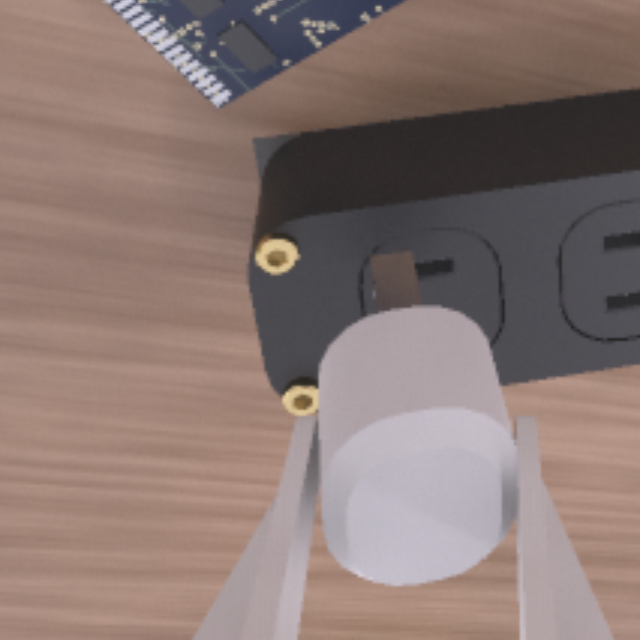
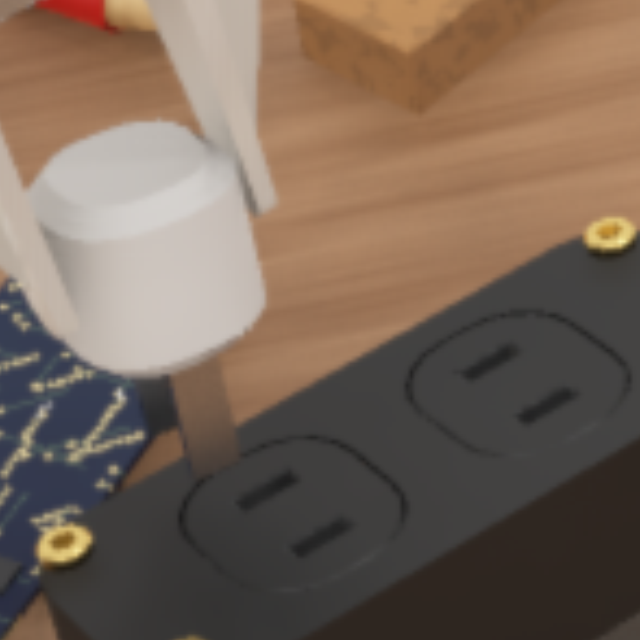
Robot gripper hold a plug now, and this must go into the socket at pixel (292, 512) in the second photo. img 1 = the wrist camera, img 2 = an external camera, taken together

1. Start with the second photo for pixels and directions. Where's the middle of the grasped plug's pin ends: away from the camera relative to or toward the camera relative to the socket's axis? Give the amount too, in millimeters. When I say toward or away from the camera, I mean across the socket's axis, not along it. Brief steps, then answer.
The second photo: tip at [194, 449], socket at [292, 512]
The first photo: tip at [393, 291], socket at [432, 301]
Let g be the gap along the axis, d the offset away from the second photo's camera, and s the offset to the right in the second photo
s ≈ -9.1 mm
In the second photo it looks 10.5 mm out along the axis: 0.8 g + 0.6 d + 0.01 s = 10.5
In the first photo it looks -2.1 mm out along the axis: 0.68 g - 0.69 d + 0.26 s = -2.1
Solving: g = 7.8 mm, d = 7.3 mm
Final answer: 7.3 mm away

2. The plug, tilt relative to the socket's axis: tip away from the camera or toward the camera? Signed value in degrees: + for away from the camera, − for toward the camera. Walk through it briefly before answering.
Tip at [194, 449]
30 mm back along its center line: [142, 233]
If it were straight, that would be at [135, 246]
The difference has a component of 11.7 px away from the camera
At about 4.65 px/mm, that's 11.7 / 4.65 = 2.5 mm
Its back end leans asin(2.5 / 30) = 5° that way, so its tip points toward the camera
Final answer: -5

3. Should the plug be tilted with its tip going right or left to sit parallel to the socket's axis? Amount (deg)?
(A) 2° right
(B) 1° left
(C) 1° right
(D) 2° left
A

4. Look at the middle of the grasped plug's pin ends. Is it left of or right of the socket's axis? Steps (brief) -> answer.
Tip at [194, 449], socket at [292, 512]
Gap along the axis ≈ 7.7 mm
Pushed straight in, it lands at [209, 500]
Its miss has a component of 76.2 px left
Scale that way ≈ 8.4 px/mm
Offset = 76.2 / 8.4 = 9.1 mm
Final answer: left

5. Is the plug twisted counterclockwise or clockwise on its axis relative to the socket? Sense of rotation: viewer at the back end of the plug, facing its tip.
clockwise
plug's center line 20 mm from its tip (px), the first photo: [407, 389]
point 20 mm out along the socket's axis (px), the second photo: [255, 379]
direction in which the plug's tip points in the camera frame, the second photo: [0.17, 0.91, 0.39]
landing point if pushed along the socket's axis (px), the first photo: [391, 257]
